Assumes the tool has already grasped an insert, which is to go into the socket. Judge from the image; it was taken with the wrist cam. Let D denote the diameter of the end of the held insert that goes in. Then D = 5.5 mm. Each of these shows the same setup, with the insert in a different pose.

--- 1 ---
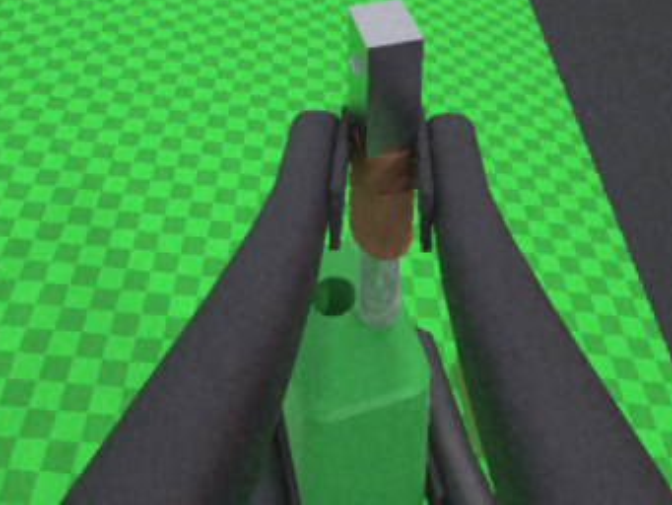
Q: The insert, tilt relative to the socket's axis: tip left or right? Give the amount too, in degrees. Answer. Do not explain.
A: 0.0 degrees

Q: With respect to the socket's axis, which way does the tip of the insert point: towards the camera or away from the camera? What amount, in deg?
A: 0.0 degrees
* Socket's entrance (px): (333, 295)

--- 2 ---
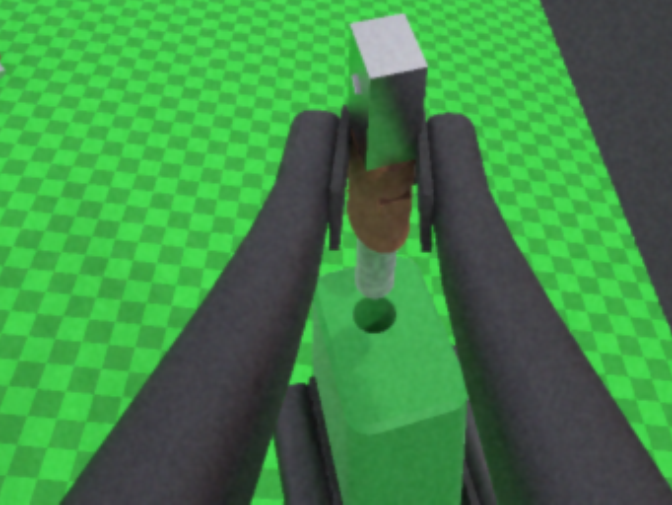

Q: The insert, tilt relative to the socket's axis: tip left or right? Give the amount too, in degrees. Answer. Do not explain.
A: 1.3 degrees left

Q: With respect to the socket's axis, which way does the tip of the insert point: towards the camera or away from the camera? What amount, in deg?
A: 11.0 degrees away
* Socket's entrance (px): (374, 313)

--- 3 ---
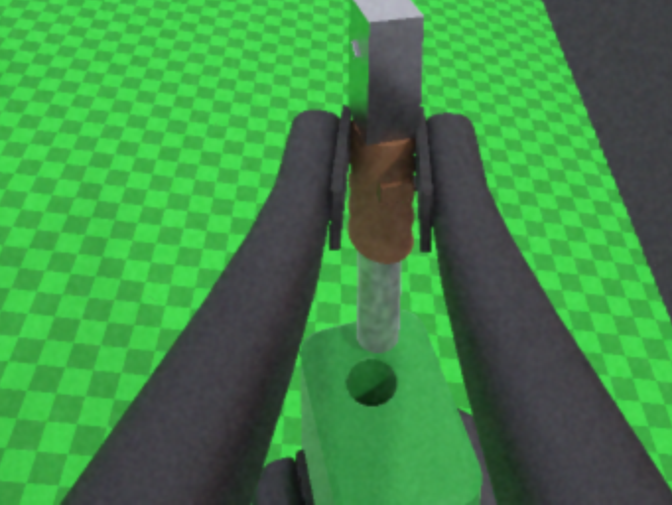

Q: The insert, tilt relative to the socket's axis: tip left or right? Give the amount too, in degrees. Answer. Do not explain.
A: 0.2 degrees left

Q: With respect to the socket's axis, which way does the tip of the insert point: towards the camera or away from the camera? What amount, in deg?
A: 9.1 degrees towards
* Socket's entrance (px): (371, 381)

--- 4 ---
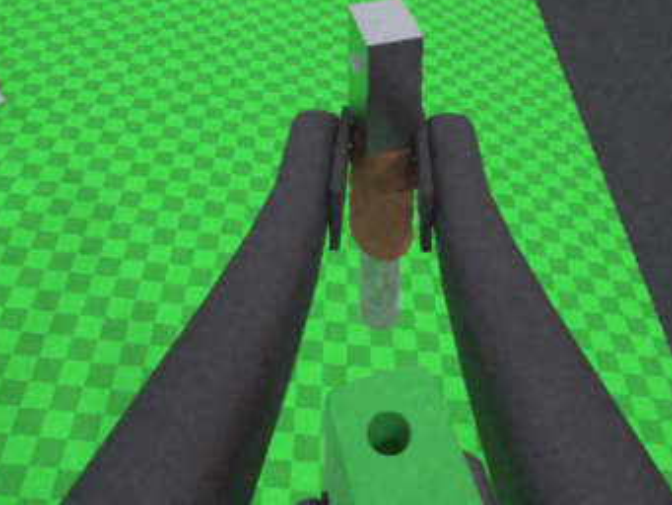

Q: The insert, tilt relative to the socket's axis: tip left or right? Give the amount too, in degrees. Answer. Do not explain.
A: 0.0 degrees

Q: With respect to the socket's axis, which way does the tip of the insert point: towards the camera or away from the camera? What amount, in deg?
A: 0.0 degrees
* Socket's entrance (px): (388, 432)

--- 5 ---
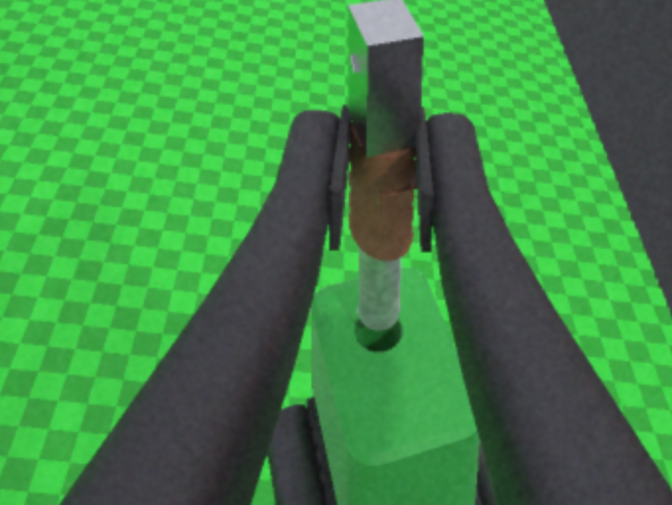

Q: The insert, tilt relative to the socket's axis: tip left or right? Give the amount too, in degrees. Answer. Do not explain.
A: 0.1 degrees left

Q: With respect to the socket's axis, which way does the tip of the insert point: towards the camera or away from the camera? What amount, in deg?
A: 0.0 degrees
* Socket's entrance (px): (378, 329)

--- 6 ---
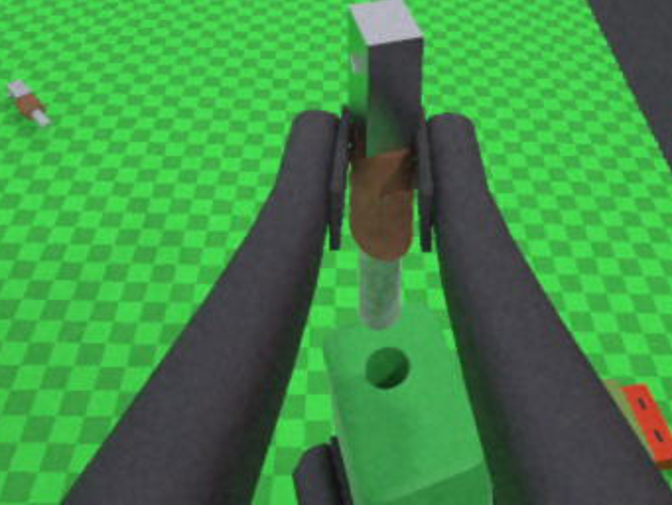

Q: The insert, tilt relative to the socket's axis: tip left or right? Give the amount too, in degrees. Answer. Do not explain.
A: 6.6 degrees left

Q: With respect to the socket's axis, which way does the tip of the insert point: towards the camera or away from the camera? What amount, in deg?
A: 1.2 degrees away
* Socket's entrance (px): (386, 366)

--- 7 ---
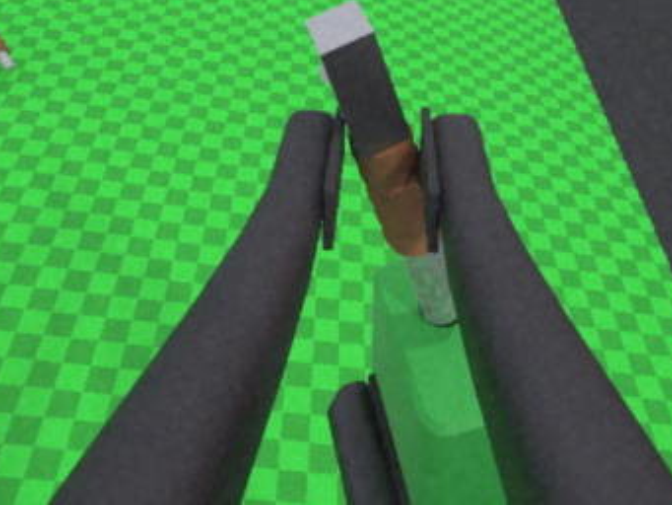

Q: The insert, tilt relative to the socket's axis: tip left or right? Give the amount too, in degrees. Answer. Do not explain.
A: 18.1 degrees right
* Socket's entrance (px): (442, 305)

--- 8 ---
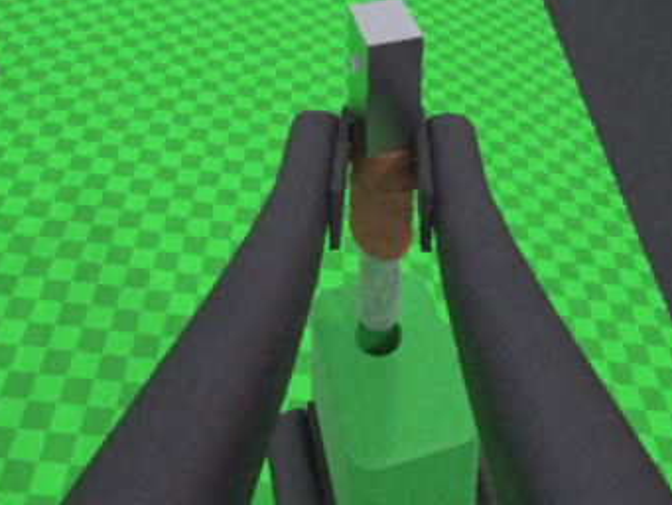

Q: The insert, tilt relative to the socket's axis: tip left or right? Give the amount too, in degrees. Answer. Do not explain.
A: 0.0 degrees

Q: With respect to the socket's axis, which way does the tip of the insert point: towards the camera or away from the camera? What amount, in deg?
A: 0.0 degrees
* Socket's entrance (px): (378, 334)
